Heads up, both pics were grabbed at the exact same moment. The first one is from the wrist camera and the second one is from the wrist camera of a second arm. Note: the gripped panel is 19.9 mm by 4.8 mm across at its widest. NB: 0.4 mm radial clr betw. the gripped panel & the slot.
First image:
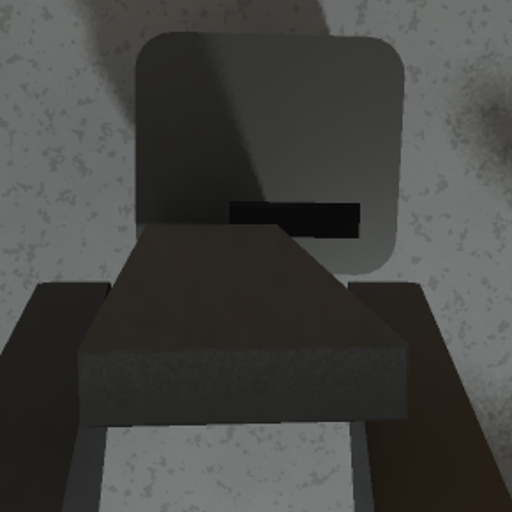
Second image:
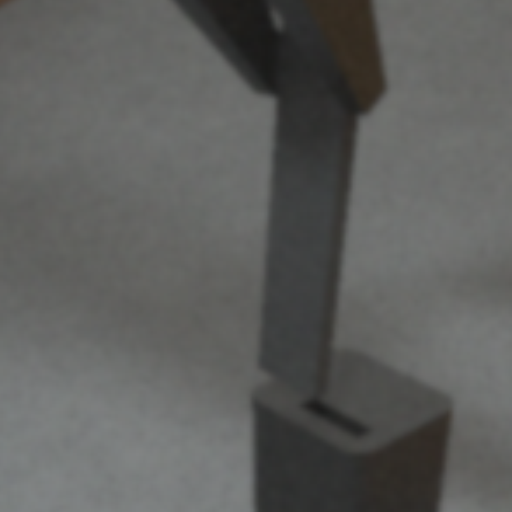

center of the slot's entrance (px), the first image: [294, 219]
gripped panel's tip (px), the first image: [211, 240]
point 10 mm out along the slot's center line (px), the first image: [298, 228]
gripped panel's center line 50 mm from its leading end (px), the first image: [221, 283]
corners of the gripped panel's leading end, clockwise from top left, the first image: [146, 225], [276, 224], [276, 254], [146, 256]
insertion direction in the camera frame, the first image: [-0.04, -0.22, 0.97]
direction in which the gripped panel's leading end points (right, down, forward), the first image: [-0.07, -0.16, 0.98]
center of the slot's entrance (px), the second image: [335, 417]
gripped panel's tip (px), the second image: [291, 381]
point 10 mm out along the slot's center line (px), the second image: [336, 381]
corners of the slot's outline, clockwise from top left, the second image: [297, 405], [314, 397], [374, 430], [357, 438]
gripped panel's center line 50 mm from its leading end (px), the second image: [310, 179]
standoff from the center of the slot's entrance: 5.8 mm
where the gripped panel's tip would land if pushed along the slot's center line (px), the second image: [291, 401]
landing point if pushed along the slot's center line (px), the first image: [212, 234]

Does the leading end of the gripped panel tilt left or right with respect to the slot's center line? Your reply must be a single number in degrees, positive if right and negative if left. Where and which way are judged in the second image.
-4

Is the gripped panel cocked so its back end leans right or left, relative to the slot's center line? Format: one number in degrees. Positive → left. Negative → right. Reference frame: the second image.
-4

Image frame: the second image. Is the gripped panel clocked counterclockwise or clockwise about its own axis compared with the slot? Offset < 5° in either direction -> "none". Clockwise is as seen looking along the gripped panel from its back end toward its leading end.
none

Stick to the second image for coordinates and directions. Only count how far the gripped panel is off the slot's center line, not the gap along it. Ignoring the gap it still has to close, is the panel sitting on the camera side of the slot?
No

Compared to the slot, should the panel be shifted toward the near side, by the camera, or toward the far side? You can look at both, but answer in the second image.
Toward the near side, 7.5 mm.

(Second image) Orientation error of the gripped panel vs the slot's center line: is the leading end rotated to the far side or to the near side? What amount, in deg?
near side, 1°
